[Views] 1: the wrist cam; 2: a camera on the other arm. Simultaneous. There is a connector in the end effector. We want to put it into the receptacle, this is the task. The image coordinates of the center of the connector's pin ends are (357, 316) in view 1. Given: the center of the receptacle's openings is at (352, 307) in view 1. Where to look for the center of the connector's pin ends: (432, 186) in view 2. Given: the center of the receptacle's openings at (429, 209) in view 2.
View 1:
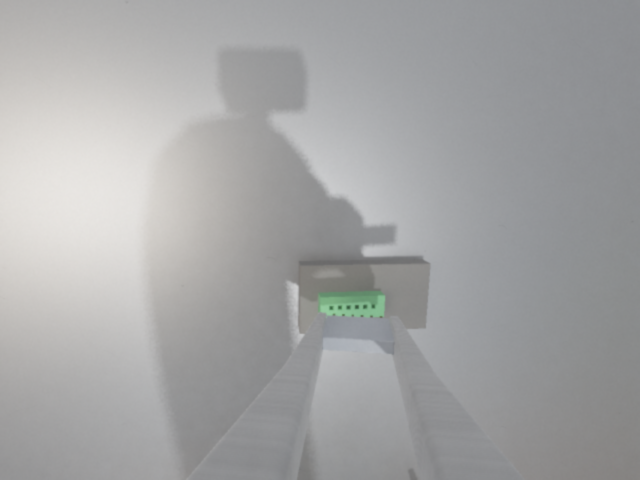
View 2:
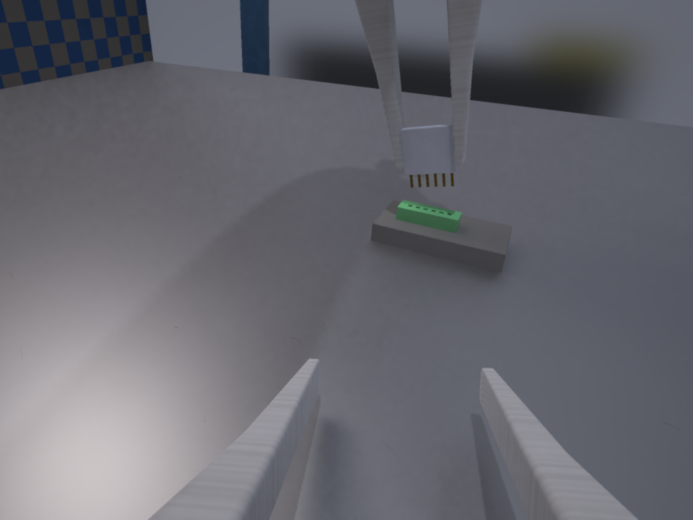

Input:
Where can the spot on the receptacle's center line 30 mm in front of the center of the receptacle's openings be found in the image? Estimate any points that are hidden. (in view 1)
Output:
(366, 329)
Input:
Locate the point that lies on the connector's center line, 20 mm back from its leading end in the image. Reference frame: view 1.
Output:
(357, 330)
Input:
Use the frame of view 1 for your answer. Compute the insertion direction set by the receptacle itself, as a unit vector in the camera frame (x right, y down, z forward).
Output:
[-0.14, -0.17, 0.98]
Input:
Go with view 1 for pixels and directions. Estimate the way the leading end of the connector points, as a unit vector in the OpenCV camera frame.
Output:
[0.10, -0.14, 0.99]
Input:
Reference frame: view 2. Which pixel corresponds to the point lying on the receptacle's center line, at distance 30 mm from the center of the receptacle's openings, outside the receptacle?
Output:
(437, 164)
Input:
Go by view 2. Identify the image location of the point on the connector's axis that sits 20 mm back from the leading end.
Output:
(429, 154)
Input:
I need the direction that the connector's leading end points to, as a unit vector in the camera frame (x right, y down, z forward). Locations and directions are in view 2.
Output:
[0.14, 0.91, 0.39]
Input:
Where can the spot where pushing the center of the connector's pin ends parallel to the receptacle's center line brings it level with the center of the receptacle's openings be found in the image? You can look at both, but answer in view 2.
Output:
(428, 208)
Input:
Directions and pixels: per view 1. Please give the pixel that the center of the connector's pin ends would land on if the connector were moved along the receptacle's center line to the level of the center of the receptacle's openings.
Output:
(351, 306)
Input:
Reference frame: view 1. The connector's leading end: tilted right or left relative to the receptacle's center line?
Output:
Right
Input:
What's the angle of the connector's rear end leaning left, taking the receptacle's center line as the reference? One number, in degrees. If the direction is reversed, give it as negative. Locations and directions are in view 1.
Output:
14
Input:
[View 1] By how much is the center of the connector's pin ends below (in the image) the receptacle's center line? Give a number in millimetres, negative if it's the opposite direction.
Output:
-1
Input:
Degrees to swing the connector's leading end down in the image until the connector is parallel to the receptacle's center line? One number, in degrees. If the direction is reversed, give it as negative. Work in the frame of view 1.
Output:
-2
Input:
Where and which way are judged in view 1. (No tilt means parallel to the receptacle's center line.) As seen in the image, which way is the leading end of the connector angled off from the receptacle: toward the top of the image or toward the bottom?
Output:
bottom
